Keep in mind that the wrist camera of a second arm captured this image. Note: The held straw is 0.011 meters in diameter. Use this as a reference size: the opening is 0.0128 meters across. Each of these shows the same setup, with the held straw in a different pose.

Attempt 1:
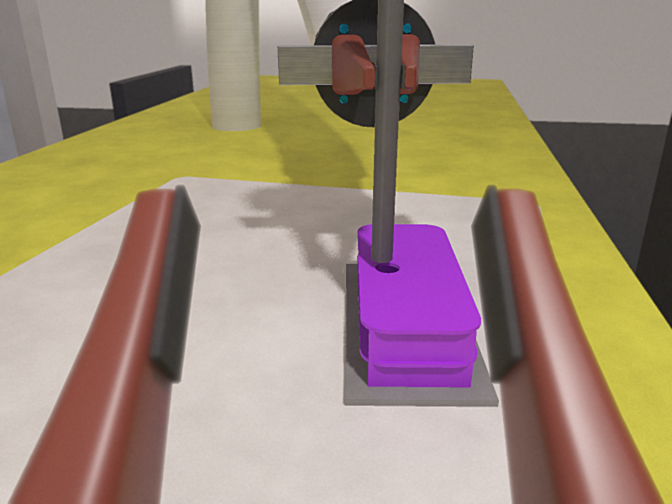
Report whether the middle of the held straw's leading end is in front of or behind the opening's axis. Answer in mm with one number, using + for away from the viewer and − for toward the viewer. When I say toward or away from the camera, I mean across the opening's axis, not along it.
2
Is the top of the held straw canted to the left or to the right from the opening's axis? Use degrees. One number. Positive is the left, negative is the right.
-0.3
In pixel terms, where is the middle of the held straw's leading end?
(381, 258)
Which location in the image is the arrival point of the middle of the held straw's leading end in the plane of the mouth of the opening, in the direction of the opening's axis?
(381, 265)
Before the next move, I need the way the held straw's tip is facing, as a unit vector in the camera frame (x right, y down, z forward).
[0.00, 0.90, 0.43]

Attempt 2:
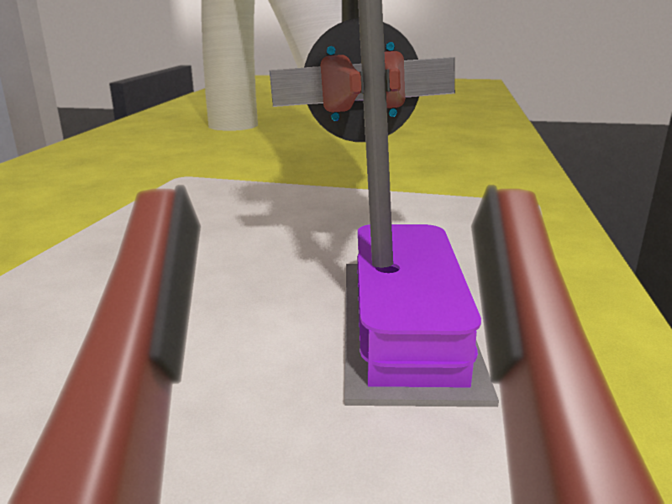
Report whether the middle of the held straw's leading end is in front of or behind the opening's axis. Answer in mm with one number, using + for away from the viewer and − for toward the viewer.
2
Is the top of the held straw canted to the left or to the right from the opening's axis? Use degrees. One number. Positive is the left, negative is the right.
4.4
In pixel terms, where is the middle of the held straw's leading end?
(382, 264)
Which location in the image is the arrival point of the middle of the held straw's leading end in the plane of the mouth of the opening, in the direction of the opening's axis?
(382, 265)
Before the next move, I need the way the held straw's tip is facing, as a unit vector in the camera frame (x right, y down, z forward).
[0.07, 0.96, 0.28]

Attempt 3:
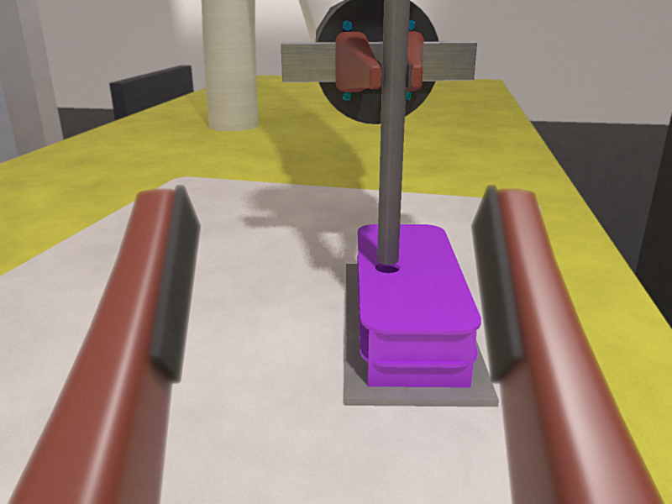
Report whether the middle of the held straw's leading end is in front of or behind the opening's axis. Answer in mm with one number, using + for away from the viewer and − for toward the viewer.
0
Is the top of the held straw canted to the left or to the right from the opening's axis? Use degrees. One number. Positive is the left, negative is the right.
0.0
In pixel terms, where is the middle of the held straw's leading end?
(387, 260)
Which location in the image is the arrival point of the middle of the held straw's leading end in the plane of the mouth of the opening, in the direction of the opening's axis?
(387, 267)
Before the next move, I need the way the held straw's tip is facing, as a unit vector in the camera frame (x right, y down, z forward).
[0.00, 0.92, 0.40]

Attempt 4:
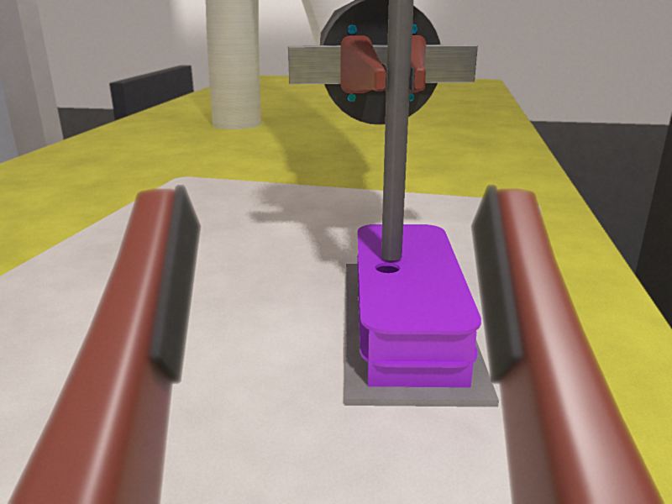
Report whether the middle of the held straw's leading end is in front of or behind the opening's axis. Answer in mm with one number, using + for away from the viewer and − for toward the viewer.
11
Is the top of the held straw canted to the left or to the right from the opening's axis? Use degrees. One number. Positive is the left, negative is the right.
0.0
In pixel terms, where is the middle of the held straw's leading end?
(391, 256)
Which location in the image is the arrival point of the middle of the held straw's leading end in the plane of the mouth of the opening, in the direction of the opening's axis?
(391, 259)
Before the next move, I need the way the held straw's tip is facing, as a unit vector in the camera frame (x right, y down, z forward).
[0.00, 0.92, 0.40]

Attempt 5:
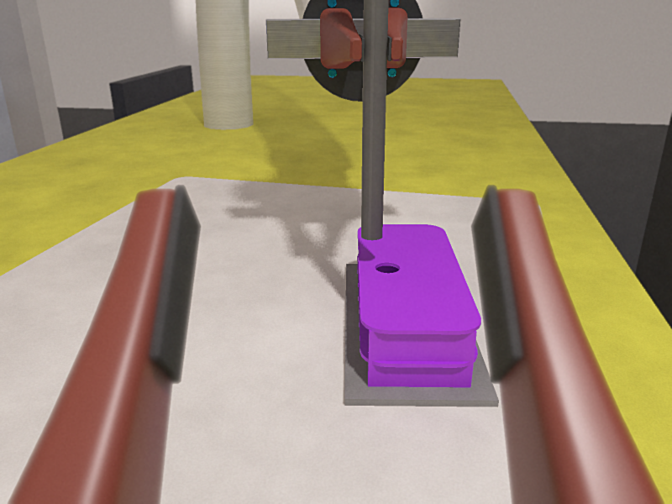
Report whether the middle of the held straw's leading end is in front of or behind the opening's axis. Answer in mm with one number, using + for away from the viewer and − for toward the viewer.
5
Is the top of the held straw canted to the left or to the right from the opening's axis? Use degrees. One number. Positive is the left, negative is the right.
0.3
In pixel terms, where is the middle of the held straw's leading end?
(371, 236)
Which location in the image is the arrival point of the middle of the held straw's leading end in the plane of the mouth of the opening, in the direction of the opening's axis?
(371, 263)
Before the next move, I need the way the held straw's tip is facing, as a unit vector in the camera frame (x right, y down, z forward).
[0.01, 0.93, 0.37]

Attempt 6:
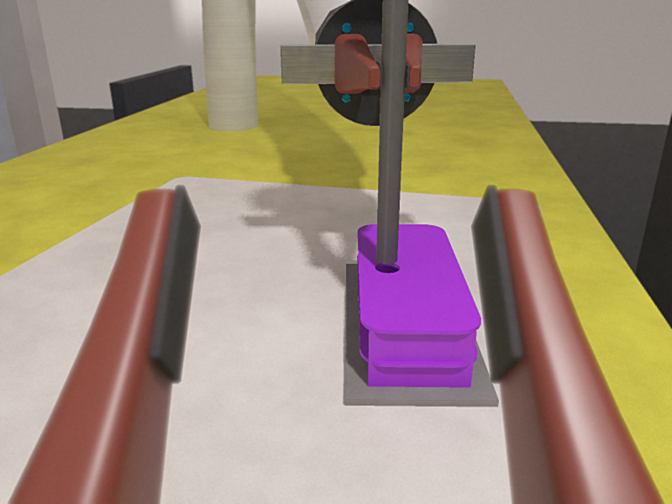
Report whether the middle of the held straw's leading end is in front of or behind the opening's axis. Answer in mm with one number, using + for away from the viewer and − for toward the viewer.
1
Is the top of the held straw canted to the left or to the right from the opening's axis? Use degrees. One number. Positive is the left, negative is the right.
0.0
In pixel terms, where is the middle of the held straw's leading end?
(386, 259)
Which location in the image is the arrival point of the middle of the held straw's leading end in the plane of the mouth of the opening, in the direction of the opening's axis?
(386, 266)
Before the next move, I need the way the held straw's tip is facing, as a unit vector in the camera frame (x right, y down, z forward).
[0.00, 0.92, 0.40]

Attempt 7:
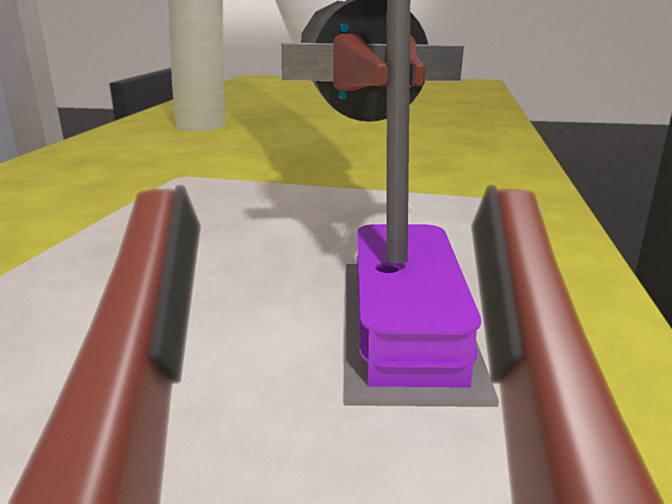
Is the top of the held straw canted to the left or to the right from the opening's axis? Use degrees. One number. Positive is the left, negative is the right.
1.9
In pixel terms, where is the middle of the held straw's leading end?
(396, 261)
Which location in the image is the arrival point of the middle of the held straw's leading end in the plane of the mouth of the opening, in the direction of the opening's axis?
(396, 267)
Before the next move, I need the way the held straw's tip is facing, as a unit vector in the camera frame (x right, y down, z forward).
[0.01, 0.98, 0.18]

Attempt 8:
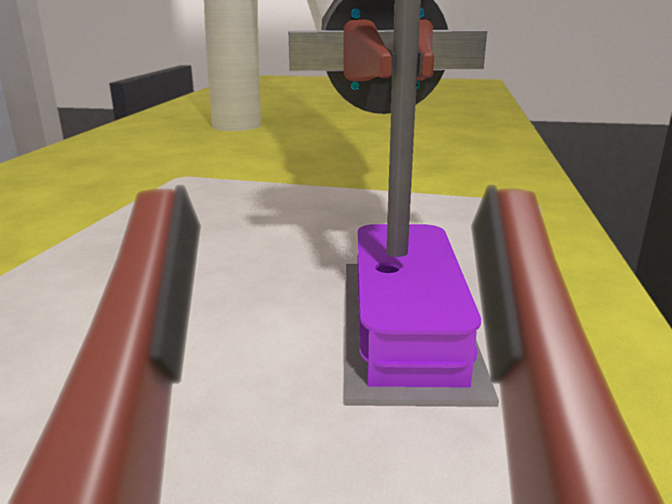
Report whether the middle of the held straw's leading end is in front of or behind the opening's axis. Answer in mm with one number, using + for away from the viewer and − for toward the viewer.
-1
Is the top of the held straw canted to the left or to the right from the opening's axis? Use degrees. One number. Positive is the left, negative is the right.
0.0
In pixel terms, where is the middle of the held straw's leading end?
(397, 252)
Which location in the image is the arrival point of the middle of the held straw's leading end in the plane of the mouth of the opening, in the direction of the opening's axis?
(396, 269)
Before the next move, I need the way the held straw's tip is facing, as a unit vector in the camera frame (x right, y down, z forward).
[0.00, 0.92, 0.40]
